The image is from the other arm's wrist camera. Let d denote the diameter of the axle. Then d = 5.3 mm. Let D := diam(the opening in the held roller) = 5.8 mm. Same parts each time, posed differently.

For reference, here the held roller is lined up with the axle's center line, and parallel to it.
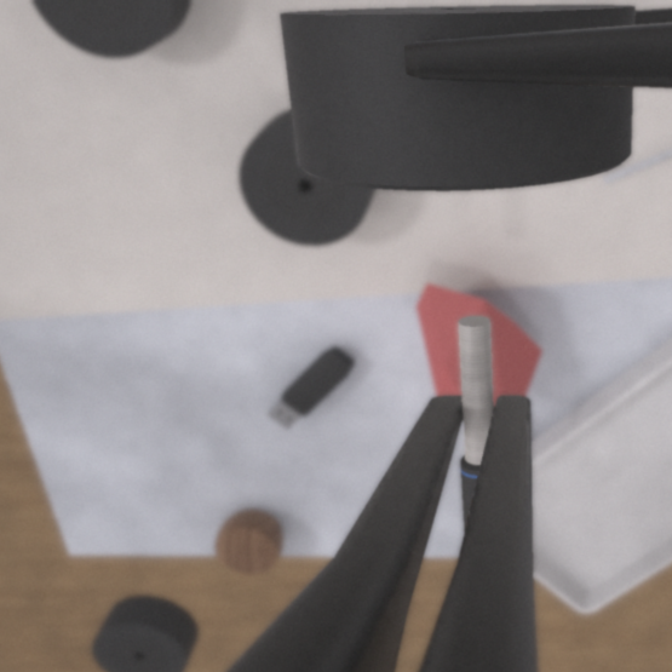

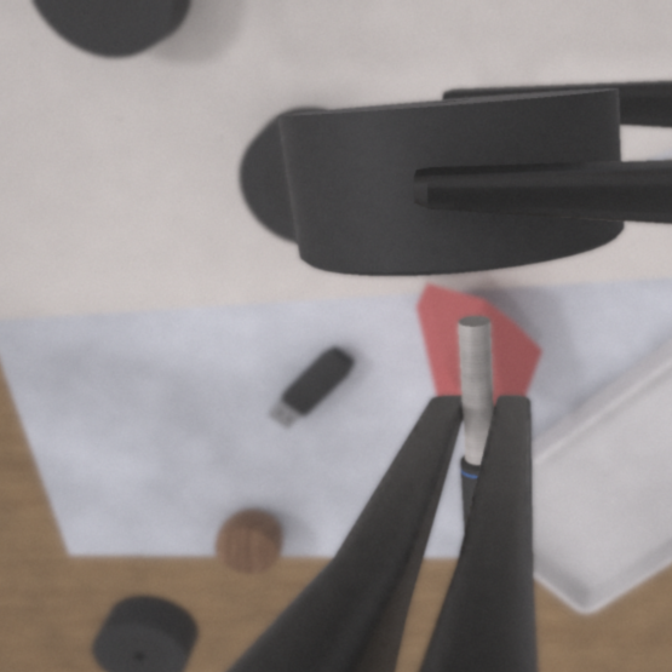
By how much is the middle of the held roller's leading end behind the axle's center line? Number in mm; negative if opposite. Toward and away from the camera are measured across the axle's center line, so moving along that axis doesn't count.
-1.5
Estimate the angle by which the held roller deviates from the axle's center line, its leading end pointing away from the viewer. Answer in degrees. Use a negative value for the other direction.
-5.5
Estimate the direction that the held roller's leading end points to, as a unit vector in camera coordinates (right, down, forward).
[0.07, 0.95, 0.29]
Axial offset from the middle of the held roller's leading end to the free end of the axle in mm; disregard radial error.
13.6 mm
